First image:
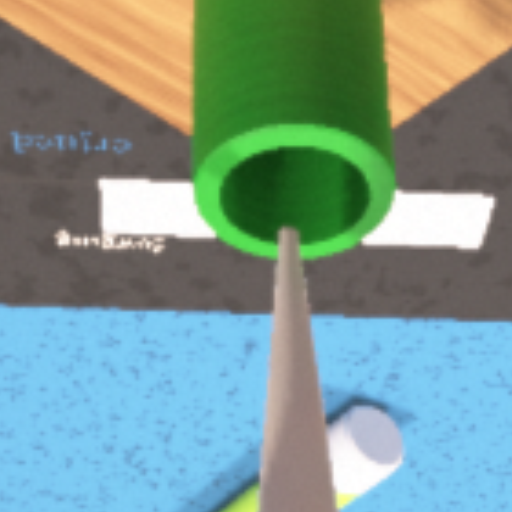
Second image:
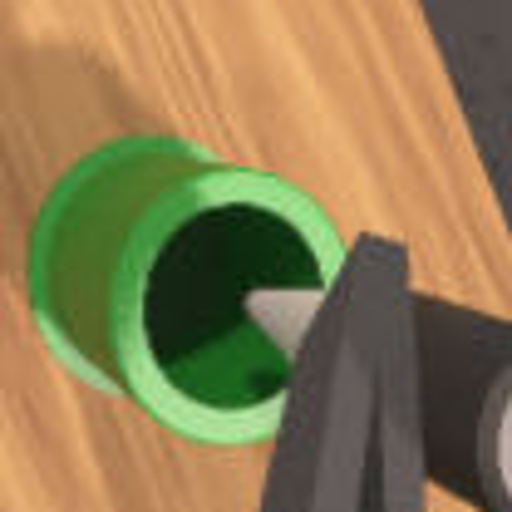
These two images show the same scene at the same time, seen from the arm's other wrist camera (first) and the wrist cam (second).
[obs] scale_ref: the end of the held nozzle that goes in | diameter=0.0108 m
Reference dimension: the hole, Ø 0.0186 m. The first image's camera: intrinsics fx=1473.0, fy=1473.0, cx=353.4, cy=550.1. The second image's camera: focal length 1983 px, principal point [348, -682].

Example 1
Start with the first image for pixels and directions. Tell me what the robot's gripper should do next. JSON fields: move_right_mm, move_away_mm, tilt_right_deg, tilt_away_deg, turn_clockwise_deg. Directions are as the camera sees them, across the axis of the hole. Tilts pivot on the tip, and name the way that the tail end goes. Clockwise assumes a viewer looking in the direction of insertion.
{"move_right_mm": 0.9, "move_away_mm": -0.9, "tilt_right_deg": 0, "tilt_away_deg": 0, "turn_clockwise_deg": 0}
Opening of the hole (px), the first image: [294, 197]
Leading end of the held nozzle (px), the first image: [288, 233]
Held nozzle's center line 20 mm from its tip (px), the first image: [293, 372]
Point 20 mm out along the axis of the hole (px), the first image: [299, 334]
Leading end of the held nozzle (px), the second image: [257, 303]
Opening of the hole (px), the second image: [235, 304]
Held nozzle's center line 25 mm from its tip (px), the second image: [322, 333]
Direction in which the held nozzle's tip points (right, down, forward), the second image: [-0.26, 0.35, 0.90]
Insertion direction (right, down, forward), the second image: [-0.26, 0.35, 0.90]
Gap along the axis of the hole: 4.7 mm
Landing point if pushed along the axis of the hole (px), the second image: [246, 299]
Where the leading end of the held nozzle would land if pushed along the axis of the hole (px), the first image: [287, 202]
